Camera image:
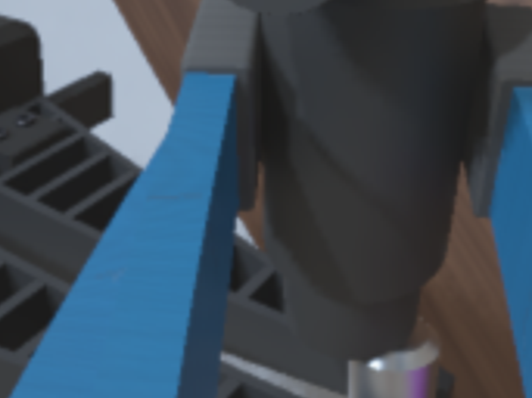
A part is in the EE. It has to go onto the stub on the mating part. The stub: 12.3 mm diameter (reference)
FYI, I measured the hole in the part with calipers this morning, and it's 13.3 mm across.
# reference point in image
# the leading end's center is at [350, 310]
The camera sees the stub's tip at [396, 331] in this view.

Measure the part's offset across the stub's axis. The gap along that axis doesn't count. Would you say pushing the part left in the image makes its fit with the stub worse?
Yes
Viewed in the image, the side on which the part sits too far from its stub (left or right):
Left
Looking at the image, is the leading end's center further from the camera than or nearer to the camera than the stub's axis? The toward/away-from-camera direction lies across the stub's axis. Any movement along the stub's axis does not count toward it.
further
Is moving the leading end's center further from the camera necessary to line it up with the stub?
no
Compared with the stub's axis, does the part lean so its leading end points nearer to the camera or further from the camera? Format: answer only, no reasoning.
further
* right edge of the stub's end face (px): [429, 333]
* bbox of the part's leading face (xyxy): [284, 264, 417, 361]
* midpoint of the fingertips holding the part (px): [366, 67]
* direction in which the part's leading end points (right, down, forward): [-0.10, 0.80, 0.59]
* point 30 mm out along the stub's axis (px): [409, 125]
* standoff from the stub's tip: 1.7 mm
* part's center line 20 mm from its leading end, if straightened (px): [355, 178]
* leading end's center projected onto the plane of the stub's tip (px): [350, 320]
